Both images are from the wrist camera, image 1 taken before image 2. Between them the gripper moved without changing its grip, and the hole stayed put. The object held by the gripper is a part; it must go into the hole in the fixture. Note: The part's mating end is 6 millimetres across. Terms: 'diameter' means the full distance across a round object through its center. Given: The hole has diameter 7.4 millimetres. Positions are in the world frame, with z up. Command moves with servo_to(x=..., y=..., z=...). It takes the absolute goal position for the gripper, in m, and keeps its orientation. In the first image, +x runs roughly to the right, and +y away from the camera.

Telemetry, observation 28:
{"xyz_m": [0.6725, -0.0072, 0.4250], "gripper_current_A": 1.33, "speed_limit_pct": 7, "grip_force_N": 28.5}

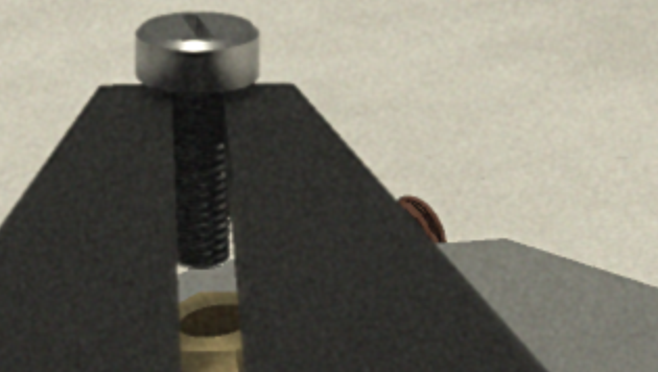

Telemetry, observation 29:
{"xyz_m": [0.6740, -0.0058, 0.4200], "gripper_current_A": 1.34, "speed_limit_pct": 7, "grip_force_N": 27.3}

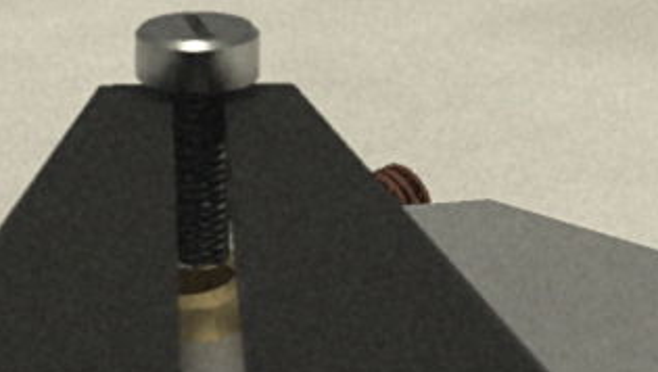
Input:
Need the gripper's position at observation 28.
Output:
[0.6725, -0.0072, 0.4250]
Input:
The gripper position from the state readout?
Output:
[0.6740, -0.0058, 0.4200]
